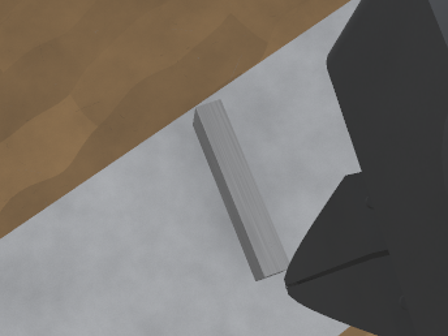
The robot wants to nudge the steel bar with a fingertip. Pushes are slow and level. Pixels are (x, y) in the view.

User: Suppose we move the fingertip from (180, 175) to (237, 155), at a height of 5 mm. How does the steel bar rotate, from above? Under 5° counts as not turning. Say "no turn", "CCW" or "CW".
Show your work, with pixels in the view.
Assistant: In the view, it goes mostly right.
The center of mass is at (238, 190). Projected to the push's height, it's at (235, 194).
The push's line passes above the center of mass.
Pushing right, above the center of mass, turns it clockwise.
Answer: CW
